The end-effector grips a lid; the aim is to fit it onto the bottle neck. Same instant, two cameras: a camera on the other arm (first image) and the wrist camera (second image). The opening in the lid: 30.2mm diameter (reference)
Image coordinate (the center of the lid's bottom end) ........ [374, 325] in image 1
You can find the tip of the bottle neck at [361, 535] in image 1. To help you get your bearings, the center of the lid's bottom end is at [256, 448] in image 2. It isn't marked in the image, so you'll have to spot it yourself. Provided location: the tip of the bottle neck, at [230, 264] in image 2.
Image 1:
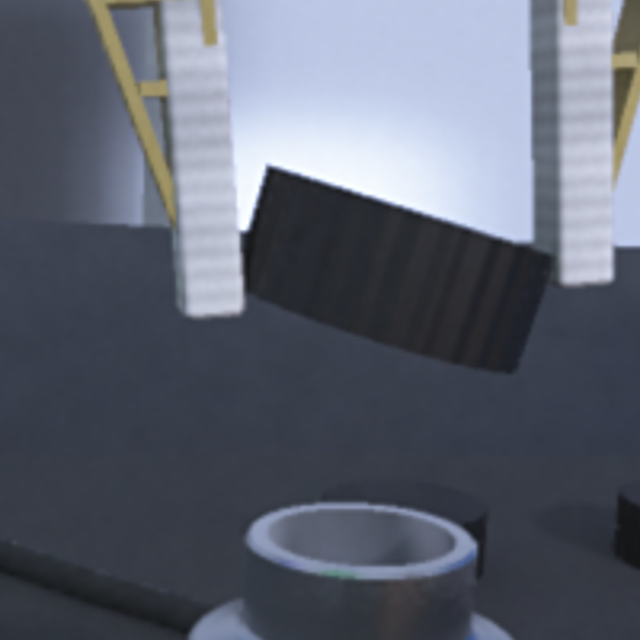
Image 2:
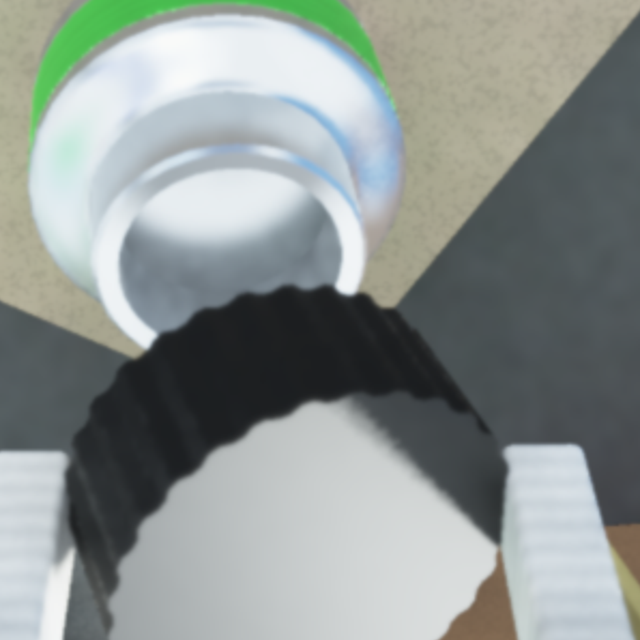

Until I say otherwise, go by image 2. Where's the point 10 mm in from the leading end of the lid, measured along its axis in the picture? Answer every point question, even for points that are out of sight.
[299, 529]
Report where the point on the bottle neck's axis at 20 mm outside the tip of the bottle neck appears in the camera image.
[249, 395]
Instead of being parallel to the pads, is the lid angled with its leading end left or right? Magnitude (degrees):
Left, 20.8°
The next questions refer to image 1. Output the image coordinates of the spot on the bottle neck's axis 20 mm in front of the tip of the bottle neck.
[370, 378]
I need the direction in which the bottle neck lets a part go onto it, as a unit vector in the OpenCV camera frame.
[-0.05, 0.96, 0.27]
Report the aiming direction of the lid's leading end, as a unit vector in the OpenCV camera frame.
[-0.30, 0.93, 0.22]
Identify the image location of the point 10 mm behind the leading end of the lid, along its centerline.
[400, 244]
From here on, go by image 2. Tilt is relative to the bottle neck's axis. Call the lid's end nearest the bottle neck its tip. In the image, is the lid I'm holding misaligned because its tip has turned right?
No
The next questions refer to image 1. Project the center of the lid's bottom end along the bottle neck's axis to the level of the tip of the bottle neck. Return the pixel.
[361, 536]
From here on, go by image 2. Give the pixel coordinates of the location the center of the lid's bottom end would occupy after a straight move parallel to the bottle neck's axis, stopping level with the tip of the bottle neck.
[230, 266]
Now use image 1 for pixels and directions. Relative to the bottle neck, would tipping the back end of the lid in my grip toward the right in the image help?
No
